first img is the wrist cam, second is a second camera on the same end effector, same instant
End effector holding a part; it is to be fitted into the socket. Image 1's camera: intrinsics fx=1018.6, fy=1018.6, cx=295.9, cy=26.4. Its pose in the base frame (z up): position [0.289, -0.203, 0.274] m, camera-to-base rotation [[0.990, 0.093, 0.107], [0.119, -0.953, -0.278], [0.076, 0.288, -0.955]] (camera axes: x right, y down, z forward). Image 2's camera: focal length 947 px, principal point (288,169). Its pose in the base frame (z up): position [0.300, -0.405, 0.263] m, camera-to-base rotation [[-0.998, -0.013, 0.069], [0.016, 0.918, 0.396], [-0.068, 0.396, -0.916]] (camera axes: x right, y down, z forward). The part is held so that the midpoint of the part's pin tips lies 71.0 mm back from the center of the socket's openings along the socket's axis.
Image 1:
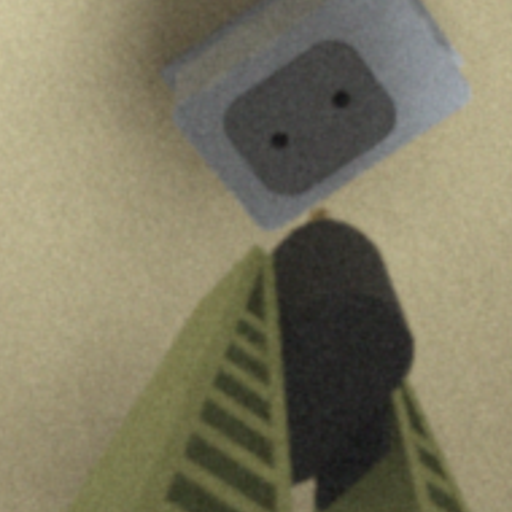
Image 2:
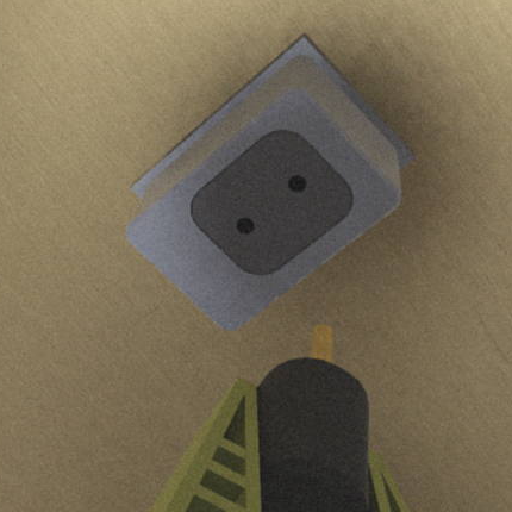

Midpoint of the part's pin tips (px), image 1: (286,254)
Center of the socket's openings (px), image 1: (310,119)
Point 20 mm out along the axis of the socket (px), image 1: (318,151)
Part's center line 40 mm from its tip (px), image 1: (309,378)
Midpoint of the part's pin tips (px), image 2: (296,364)
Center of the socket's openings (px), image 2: (271,205)
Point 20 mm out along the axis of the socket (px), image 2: (264,239)
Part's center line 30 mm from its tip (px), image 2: (283,474)
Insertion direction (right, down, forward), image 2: [0.07, -0.40, 0.92]
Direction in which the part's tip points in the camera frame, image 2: [0.08, -0.44, 0.89]
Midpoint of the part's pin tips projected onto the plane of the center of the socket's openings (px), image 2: (312,208)
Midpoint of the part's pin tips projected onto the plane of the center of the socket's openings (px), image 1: (267,113)
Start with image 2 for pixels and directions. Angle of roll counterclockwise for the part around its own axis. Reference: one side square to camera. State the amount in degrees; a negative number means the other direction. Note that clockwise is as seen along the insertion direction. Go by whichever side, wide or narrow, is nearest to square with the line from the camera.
-27.4
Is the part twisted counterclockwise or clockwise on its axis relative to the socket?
Counterclockwise
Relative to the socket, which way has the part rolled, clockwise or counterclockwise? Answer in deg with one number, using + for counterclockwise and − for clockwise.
14.6
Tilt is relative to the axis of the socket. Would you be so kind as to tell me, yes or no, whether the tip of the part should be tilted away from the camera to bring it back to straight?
Yes
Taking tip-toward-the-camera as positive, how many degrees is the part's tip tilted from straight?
2.9 degrees
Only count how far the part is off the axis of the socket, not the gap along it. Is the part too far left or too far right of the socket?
right
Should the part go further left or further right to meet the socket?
left
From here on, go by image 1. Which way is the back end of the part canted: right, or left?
It's canted right.
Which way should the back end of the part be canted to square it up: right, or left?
It should be canted left.
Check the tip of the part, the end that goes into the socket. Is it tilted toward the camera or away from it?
Away from it
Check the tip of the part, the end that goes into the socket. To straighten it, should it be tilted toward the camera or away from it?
Toward the camera
